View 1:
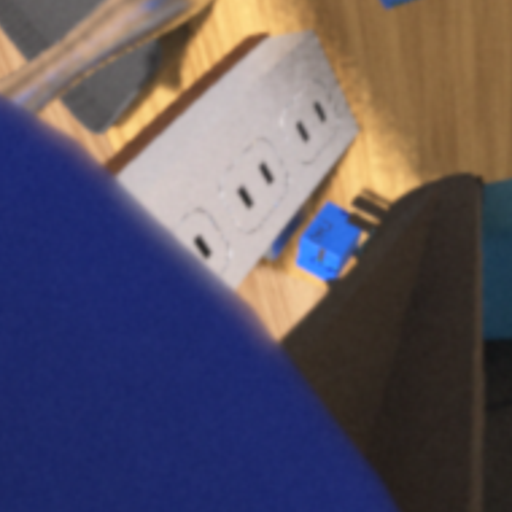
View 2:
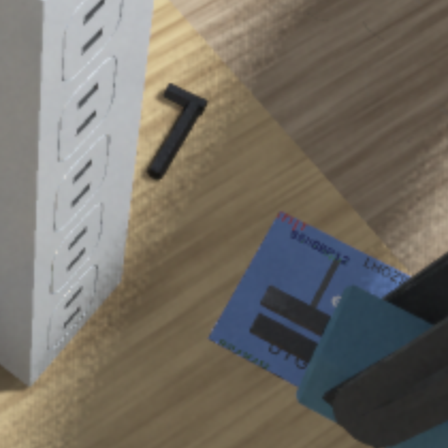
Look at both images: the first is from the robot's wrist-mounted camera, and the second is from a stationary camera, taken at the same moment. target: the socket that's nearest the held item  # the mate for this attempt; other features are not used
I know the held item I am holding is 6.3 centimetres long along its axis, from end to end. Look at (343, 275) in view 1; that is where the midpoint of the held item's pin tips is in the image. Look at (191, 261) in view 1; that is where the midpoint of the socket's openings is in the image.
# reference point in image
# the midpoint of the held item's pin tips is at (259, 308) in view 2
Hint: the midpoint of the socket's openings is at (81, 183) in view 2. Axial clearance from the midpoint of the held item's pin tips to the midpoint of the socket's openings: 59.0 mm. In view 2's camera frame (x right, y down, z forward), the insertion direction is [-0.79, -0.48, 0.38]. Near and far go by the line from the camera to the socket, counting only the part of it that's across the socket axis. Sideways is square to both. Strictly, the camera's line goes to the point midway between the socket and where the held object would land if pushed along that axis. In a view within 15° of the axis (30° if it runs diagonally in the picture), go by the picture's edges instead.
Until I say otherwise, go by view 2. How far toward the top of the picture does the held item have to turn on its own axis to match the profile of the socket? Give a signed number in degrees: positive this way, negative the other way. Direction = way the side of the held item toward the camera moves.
-10
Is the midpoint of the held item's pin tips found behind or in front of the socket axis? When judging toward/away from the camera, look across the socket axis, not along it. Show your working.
View 2: tip at (259, 308), socket at (81, 183)
View 1: tip at (343, 275), socket at (191, 261)
Let g be the gap along the axis, d the offset away from view 2's camera, and s the offset downward in view 2
s ≈ 0.0 mm
In view 2 it looks 57.0 mm out along the axis: 0.96 g + 0.29 d = 57.0
In view 1 it looks -1.8 mm across the axis (down is positive): -0.97 d + 0.22 s = -1.8
Solving: g = 58.8 mm, d = 1.9 mm
=> behind
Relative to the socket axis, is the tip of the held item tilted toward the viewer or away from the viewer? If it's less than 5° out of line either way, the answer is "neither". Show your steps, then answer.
If it were straight, the held item would be seen about 80° from end-on
It's seen about 87° from end-on
Its tail end leans 87 - 80 = 7° away from the viewer, so its tip points toward the viewer
=> toward
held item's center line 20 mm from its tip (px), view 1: (407, 269)
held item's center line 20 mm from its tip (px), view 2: (328, 344)
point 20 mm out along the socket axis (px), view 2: (139, 224)
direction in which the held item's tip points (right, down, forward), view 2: [-0.88, -0.41, 0.25]
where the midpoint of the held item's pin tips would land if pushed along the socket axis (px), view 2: (83, 184)
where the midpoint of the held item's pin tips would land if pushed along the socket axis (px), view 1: (192, 255)
